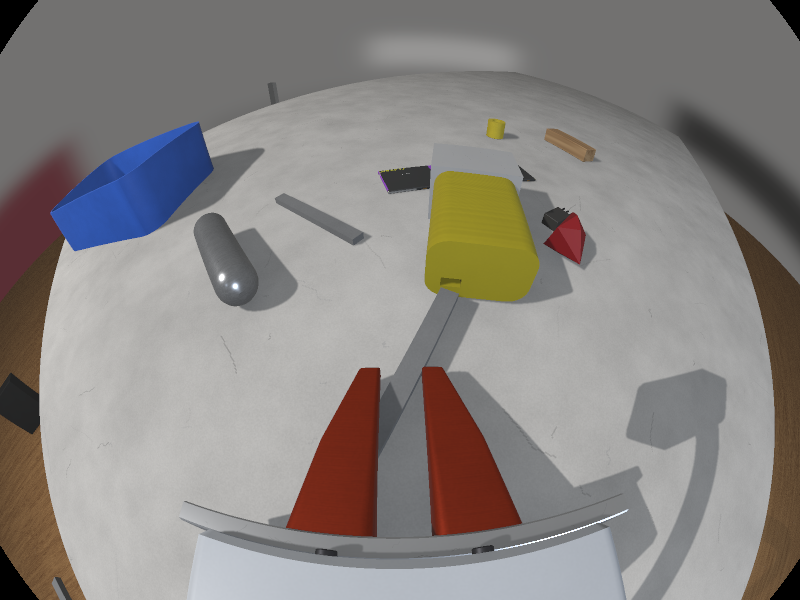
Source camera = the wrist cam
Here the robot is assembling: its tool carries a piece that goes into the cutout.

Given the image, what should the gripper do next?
Swing the piece's rear end 18.8 degrees right, pivoting on its tip. Move the piece 2.8 mm closer to the camera. Then slide it straight in.
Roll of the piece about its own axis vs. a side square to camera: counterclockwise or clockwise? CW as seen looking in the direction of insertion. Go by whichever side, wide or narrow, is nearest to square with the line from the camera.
counterclockwise
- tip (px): [449, 293]
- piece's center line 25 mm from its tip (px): [426, 339]
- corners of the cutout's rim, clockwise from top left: [440, 277], [461, 279], [460, 287], [439, 285]
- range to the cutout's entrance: 12.8 cm
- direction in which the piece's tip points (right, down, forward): [0.44, -0.72, 0.54]
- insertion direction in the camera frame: [0.13, -0.76, 0.63]
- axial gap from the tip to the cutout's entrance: 4.0 mm
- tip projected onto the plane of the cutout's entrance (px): [449, 286]
